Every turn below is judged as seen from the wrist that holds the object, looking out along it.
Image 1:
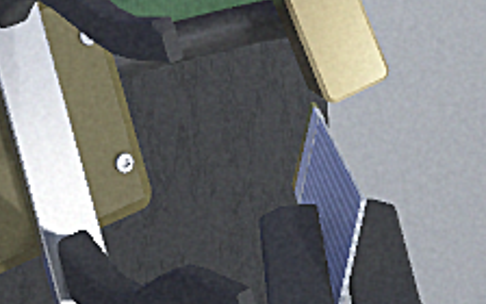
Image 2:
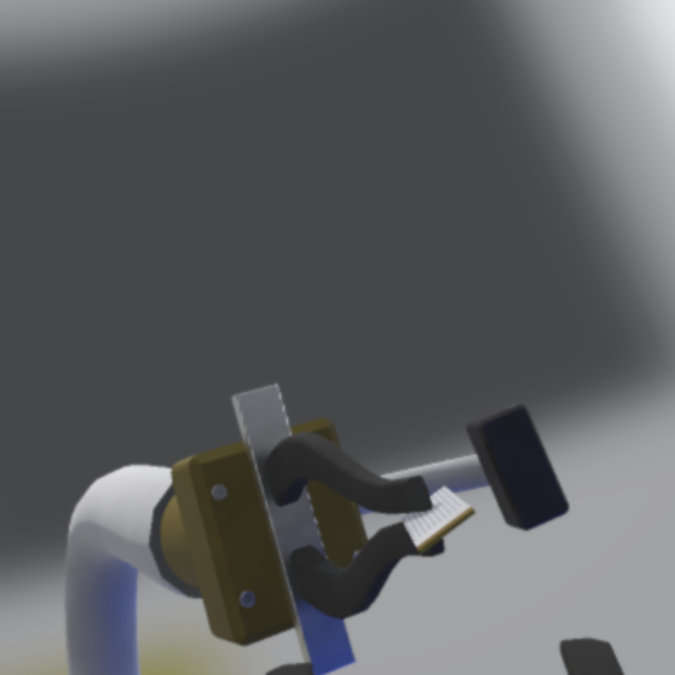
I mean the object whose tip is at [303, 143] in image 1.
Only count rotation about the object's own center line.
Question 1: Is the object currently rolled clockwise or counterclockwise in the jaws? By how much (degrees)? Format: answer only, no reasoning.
clockwise, 19°
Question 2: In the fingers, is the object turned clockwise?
yes
